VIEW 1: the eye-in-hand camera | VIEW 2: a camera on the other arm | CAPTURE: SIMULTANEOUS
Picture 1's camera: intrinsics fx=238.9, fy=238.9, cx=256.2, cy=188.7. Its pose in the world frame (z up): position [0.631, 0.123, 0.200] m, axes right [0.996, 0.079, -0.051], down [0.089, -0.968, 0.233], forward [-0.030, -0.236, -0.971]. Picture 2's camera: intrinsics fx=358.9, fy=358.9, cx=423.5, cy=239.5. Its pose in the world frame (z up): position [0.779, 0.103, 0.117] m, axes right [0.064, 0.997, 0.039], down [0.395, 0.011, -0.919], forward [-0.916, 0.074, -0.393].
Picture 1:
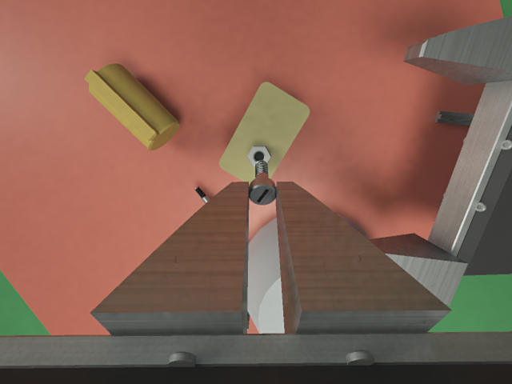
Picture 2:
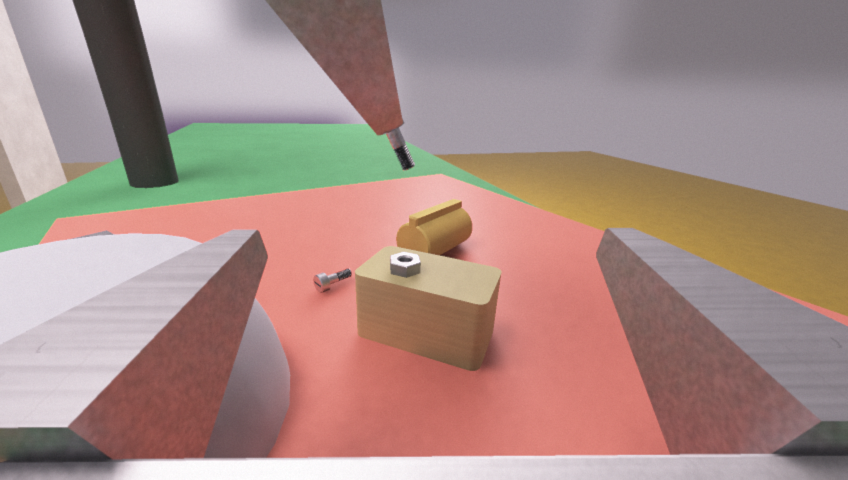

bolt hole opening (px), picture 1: [259, 156]
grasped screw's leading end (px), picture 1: [261, 165]
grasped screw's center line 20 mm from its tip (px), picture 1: [262, 191]
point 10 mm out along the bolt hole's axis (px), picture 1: [258, 158]
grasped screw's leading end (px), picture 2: [409, 167]
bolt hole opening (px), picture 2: [405, 258]
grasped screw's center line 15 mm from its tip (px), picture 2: [393, 134]
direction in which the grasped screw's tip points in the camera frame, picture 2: [0.39, 0.80, 0.47]
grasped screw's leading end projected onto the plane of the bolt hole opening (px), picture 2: [406, 261]
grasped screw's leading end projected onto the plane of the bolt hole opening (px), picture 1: [263, 156]
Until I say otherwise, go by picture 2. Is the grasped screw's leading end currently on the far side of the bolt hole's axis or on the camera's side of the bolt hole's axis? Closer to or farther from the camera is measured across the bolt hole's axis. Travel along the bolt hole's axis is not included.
camera's side
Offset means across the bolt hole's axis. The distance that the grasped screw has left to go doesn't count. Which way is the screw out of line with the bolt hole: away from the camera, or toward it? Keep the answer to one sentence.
It is out of line toward the camera.
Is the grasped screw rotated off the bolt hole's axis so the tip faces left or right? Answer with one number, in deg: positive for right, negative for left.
+25
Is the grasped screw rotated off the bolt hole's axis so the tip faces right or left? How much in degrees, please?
right, 25°
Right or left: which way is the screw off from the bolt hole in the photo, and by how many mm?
Right, 0.9 mm
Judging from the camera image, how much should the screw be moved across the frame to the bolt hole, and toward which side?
0.9 mm toward the left
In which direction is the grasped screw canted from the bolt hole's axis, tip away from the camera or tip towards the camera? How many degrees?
away, 6°
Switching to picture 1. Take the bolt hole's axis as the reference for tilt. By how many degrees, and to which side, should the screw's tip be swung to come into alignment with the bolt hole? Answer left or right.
3 degrees, right
